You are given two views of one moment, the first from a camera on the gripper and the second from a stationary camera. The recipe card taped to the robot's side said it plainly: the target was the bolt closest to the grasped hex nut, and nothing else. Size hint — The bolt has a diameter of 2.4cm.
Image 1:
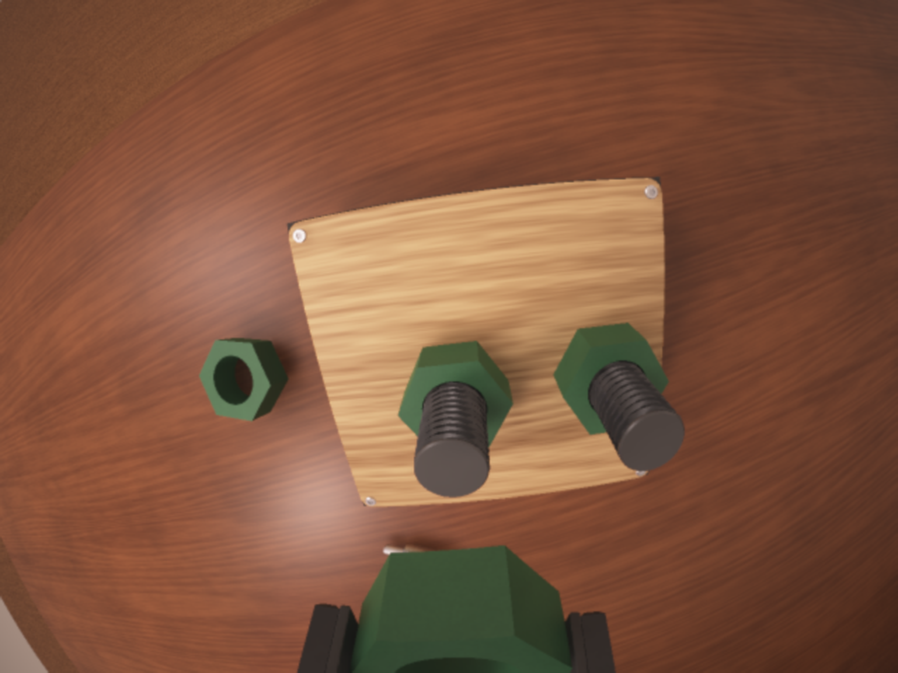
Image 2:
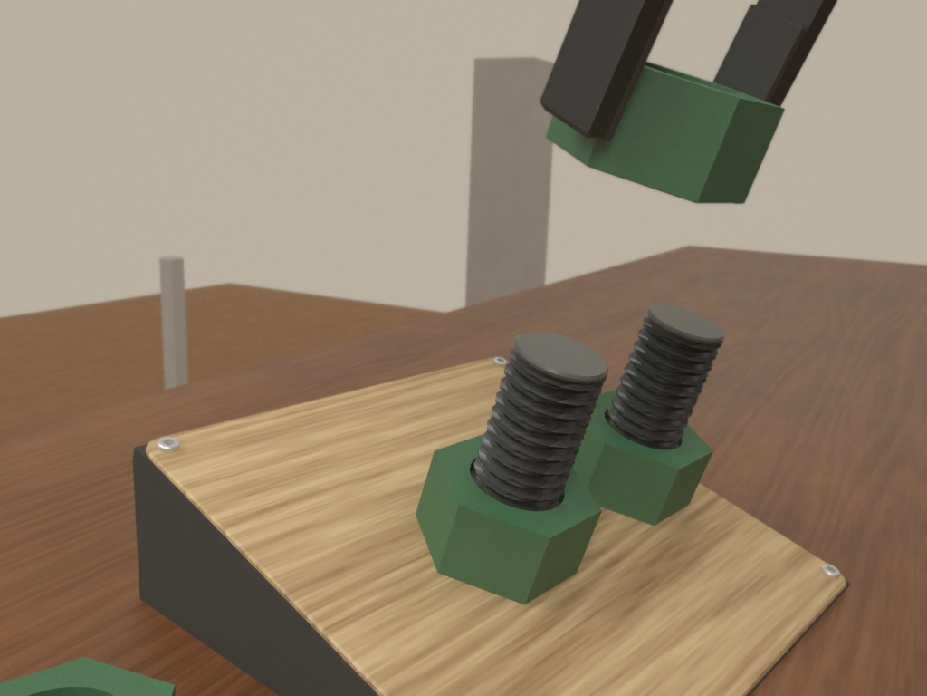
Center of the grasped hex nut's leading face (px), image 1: [458, 600]
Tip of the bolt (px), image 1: [451, 471]
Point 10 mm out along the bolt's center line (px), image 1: [450, 493]
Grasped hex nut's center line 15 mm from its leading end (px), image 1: [458, 658]
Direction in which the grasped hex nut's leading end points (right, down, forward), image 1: [0.02, -0.35, 0.93]
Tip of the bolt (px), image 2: [562, 353]
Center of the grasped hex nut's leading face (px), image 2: [643, 170]
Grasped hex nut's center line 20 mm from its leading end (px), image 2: [678, 76]
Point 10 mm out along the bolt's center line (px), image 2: [575, 314]
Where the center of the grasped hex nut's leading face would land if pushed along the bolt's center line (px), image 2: [577, 356]
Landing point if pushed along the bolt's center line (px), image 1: [461, 476]
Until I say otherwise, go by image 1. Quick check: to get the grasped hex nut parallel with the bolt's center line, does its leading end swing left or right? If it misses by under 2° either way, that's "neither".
neither
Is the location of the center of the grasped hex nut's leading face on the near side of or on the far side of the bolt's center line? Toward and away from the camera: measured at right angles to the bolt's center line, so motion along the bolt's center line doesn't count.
Far side
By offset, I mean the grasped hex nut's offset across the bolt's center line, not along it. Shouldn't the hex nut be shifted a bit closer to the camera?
Yes
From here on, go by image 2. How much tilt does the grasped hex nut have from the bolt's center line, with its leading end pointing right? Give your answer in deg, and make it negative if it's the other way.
-1
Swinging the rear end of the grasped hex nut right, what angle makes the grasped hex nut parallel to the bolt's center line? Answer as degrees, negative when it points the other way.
-1
